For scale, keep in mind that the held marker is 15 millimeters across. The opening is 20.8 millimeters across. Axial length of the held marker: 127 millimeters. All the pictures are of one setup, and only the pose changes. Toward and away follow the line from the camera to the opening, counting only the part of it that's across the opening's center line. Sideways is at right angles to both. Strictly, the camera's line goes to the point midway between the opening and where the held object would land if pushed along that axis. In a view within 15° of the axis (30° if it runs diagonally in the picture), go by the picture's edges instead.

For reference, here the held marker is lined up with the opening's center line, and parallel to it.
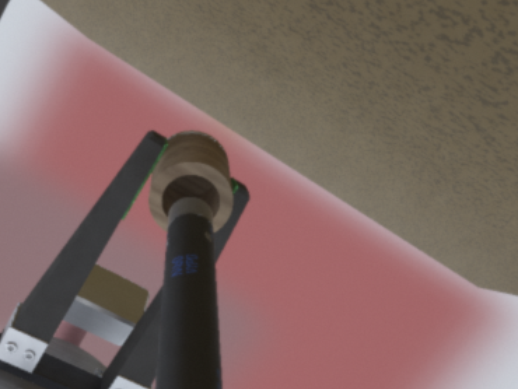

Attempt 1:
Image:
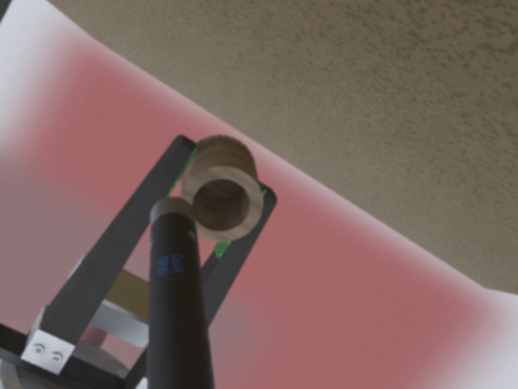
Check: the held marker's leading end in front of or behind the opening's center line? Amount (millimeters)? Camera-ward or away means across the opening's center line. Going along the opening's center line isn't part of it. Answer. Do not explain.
in front, 2.8 mm
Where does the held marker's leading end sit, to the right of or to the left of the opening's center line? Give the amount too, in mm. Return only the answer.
left, 16.7 mm
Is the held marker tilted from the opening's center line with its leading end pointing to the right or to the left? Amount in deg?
left, 3.0°
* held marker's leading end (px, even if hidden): [172, 215]

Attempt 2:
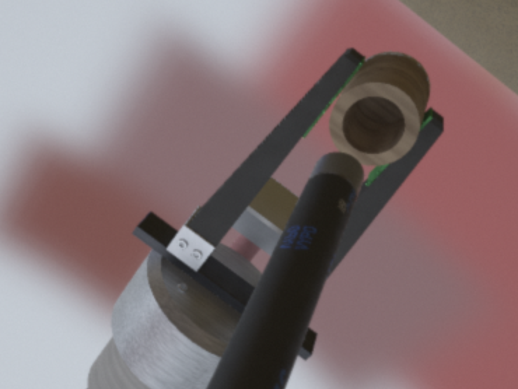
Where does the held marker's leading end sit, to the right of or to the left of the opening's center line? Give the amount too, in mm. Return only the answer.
left, 3.6 mm
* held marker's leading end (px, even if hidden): [339, 172]

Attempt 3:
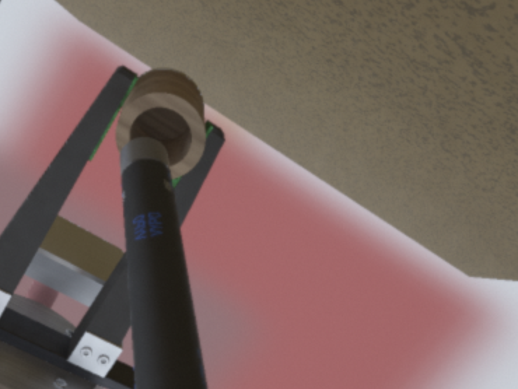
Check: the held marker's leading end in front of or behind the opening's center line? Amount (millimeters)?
behind, 1.4 mm
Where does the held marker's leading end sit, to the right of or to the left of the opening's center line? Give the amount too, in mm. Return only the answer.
left, 4.4 mm
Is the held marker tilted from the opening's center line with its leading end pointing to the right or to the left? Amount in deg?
left, 9.2°
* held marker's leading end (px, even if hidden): [143, 156]

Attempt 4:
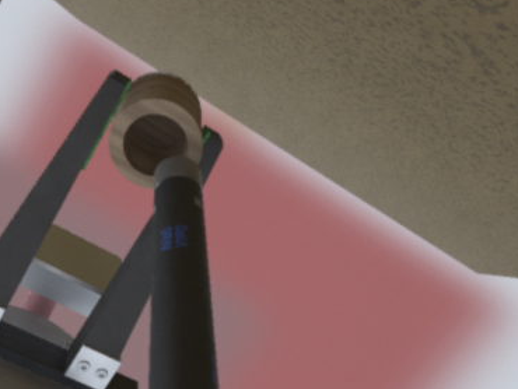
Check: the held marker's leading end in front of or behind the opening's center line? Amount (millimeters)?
behind, 7.7 mm
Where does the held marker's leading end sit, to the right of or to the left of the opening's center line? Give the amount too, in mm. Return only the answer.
right, 8.0 mm
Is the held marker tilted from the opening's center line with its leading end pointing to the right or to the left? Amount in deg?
left, 2.9°
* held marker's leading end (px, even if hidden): [177, 175]

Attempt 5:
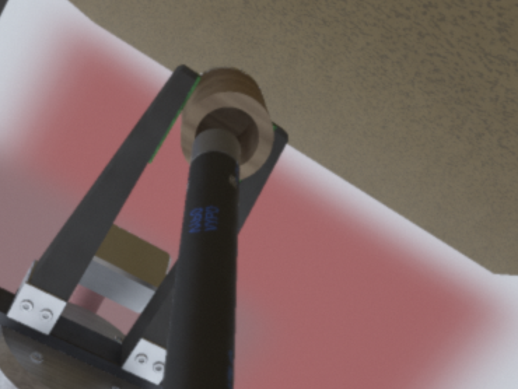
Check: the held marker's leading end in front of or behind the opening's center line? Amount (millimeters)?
in front, 0.7 mm
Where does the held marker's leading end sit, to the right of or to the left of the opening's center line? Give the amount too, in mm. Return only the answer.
left, 3.6 mm
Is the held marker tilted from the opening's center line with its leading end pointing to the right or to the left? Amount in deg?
right, 5.5°
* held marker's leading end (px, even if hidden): [216, 148]

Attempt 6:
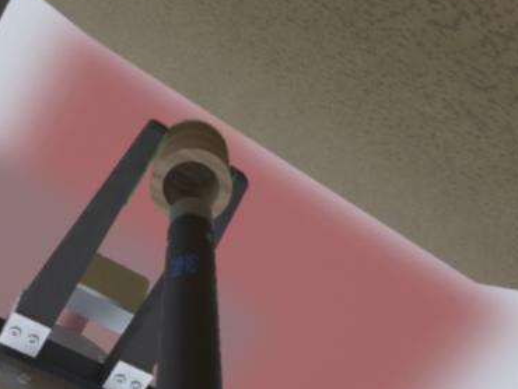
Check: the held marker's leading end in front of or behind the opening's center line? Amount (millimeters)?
behind, 1.8 mm
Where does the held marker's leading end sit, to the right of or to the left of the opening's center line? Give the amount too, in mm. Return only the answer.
right, 0.1 mm
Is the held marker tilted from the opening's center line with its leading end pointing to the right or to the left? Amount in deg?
0.0°
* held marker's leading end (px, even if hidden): [190, 216]

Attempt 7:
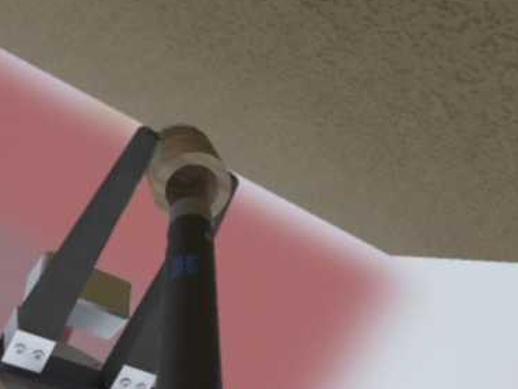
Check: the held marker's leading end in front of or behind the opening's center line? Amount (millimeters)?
in front, 4.2 mm
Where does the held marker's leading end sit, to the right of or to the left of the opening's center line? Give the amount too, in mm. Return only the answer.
left, 4.1 mm
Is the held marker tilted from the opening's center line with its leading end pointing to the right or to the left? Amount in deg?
right, 10.1°
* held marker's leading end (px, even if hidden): [190, 216]
